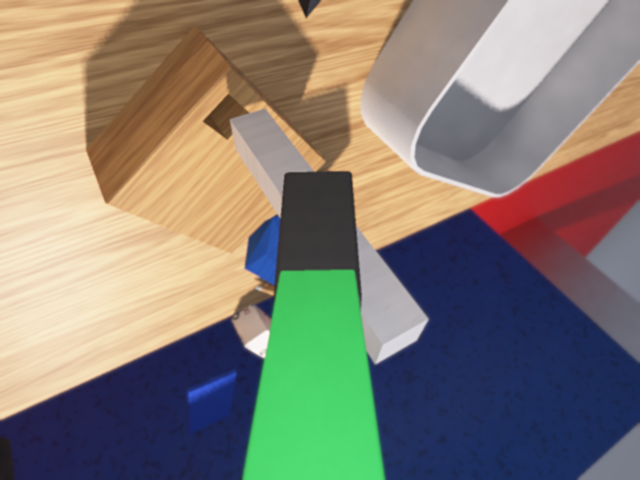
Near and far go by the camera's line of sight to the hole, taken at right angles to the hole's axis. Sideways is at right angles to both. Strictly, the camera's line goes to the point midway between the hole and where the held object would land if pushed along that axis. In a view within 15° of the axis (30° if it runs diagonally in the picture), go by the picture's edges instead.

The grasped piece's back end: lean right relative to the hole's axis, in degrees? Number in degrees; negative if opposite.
-2
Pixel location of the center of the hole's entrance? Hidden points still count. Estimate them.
[227, 117]
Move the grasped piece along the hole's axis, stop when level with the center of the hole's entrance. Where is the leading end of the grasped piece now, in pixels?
[239, 115]
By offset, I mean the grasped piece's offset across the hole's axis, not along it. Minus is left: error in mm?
4 mm
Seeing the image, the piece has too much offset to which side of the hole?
The right
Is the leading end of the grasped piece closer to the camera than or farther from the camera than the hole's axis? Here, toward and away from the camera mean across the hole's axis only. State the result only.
Farther
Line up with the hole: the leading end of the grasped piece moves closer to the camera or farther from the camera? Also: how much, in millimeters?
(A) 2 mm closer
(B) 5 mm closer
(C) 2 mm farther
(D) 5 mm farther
A
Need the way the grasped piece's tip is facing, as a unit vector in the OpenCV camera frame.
[-0.49, -0.71, 0.50]
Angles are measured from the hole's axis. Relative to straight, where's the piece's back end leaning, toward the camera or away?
It's leaning away from the camera.
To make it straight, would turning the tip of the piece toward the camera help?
No
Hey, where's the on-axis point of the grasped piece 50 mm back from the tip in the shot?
[317, 224]
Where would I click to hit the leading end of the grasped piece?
[250, 129]
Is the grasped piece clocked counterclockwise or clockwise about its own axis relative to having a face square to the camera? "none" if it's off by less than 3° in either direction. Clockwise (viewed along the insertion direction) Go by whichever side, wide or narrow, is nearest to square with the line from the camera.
Clockwise
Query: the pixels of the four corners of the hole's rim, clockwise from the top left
[228, 93], [251, 114], [227, 140], [202, 121]
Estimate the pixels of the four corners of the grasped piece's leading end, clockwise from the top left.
[229, 119], [265, 108], [268, 137], [235, 149]
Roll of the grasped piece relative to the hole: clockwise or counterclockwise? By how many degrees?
Clockwise, 34°
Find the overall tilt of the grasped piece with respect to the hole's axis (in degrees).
2°
